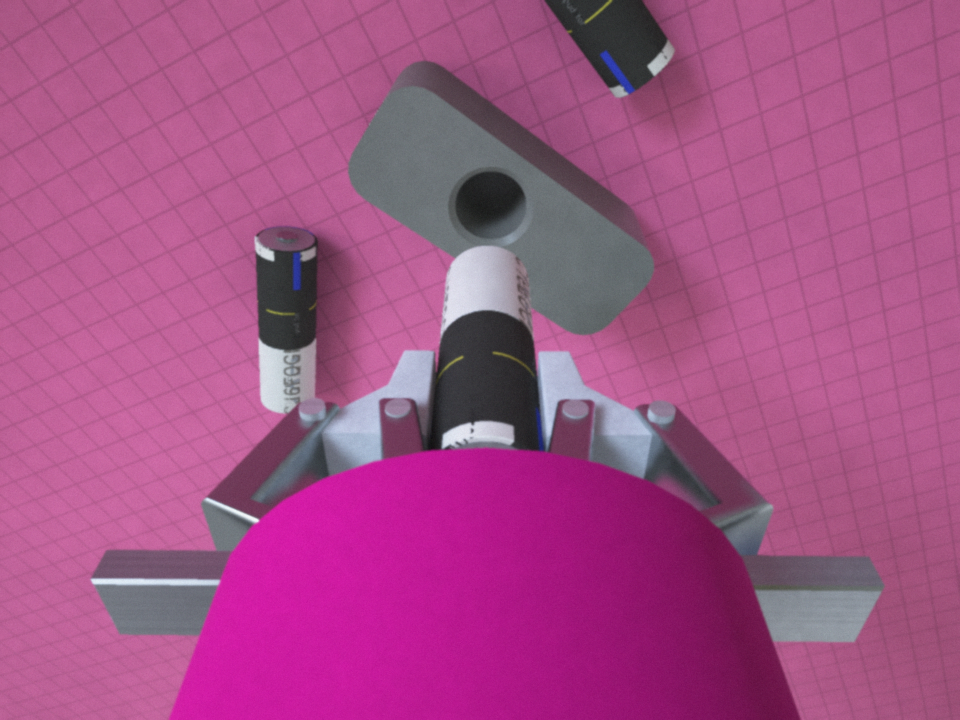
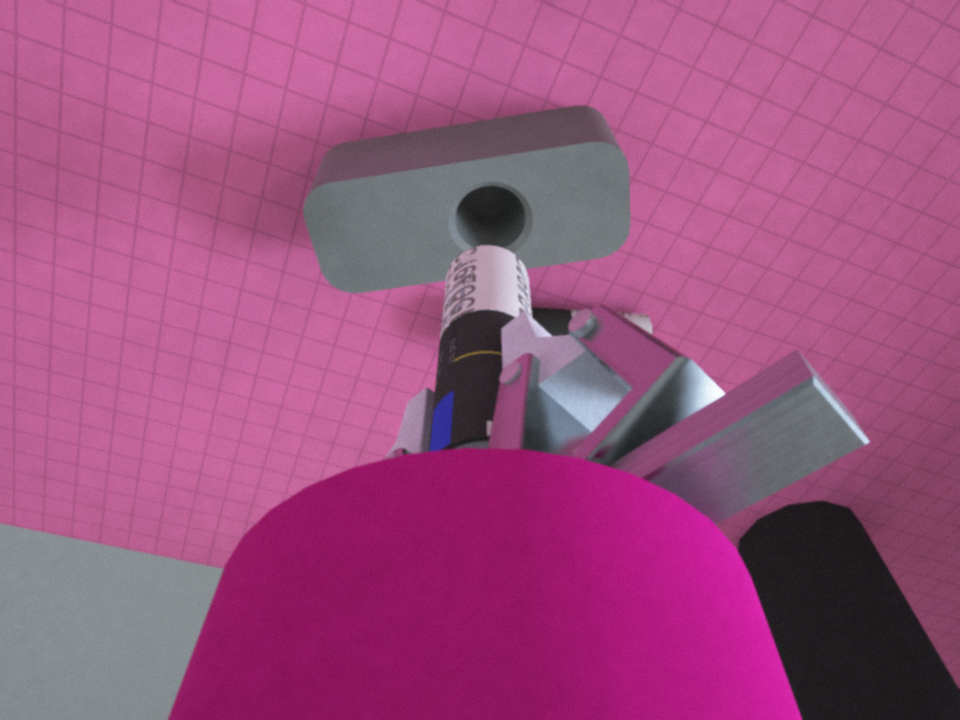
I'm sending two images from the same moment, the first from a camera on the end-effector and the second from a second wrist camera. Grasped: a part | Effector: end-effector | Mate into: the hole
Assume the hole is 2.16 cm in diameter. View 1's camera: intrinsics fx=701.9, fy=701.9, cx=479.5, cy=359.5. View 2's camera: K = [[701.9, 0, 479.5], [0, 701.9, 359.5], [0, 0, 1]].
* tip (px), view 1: x=487, y=282
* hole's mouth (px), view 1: x=490, y=208
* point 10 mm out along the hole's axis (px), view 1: x=490, y=221
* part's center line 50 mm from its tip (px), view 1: x=486, y=408
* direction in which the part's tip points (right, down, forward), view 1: [0.01, -0.59, 0.81]
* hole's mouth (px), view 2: x=490, y=222
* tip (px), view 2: x=487, y=281
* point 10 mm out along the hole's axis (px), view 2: x=491, y=237
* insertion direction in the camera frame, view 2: [-0.03, -0.60, 0.80]
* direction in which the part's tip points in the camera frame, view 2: [0.01, -0.59, 0.81]
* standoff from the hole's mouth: 40.3 mm
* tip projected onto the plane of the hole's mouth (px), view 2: x=482, y=214
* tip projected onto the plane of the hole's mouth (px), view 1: x=490, y=220
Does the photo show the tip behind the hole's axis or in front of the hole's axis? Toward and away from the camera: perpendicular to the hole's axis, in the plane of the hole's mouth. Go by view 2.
in front
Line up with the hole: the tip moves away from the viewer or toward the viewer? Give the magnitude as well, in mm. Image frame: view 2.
away, 2.9 mm
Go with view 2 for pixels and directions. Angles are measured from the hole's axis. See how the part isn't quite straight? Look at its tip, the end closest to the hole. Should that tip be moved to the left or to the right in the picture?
Left
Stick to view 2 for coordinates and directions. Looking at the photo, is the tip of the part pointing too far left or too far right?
It's pointing too far right.
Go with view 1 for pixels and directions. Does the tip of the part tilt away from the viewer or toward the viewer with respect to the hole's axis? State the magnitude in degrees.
toward, 2°
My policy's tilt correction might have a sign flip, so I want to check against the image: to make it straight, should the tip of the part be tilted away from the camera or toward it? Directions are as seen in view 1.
The tip should be tilted away from the camera.
